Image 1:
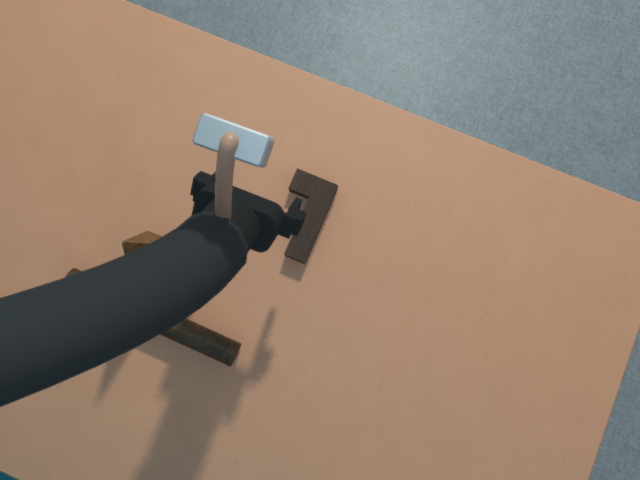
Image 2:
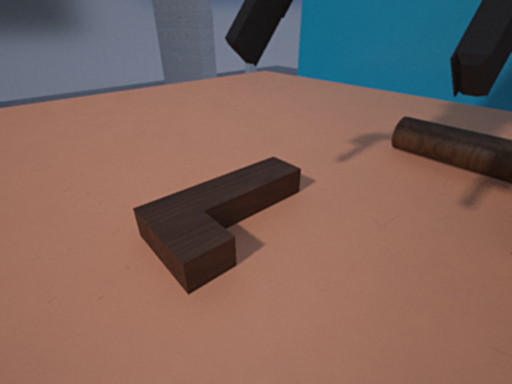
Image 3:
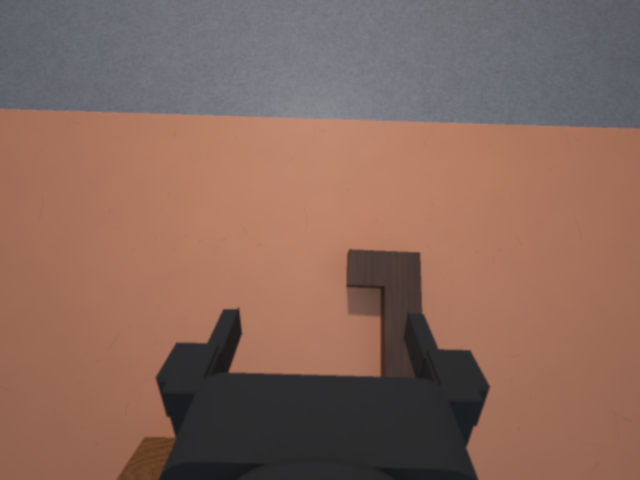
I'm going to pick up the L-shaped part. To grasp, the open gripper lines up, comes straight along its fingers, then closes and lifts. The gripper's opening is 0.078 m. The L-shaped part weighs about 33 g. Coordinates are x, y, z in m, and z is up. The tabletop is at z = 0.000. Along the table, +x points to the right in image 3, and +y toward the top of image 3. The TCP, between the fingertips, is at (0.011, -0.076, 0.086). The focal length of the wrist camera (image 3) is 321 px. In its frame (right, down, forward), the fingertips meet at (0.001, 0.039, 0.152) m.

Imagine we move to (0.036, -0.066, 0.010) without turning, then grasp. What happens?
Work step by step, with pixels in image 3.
Open fingertips: (304, 307) and (413, 310)
Their height above the table: 0.010 m
Way in: a finger hits the L-shaped part at (418, 334).
Answer: A finger hits the L-shaped part on the way in.
